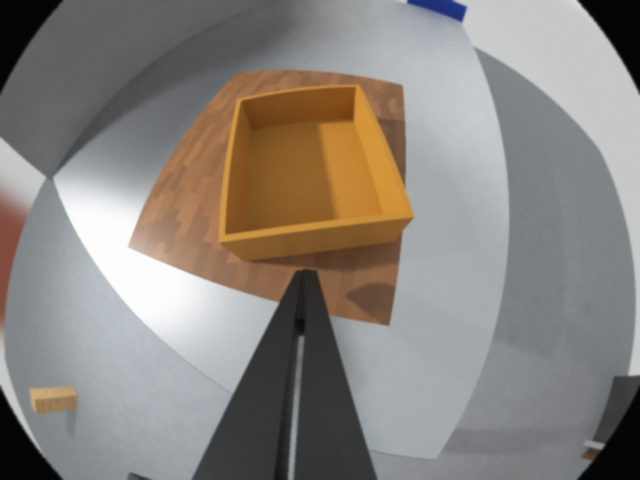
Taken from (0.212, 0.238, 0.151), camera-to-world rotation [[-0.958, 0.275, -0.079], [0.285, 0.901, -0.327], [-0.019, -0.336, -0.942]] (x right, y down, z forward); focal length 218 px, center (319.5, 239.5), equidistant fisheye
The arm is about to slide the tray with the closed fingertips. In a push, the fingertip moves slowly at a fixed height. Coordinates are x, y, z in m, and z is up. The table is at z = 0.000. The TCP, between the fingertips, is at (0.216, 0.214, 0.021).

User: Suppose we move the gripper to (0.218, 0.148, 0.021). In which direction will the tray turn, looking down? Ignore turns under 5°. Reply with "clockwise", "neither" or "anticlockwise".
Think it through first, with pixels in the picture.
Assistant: The push goes from (307, 278) to (279, 189).
In the picture, it goes mostly up.
The center of mass is at (307, 162). Projected to the push's height, it's at (306, 157).
The push's line passes left of the center of mass.
Pushing up, left of the center of mass, turns it clockwise.
Answer: clockwise

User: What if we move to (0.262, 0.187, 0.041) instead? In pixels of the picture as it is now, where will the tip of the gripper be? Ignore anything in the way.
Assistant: (216, 248)

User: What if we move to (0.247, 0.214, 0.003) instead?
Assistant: (266, 294)
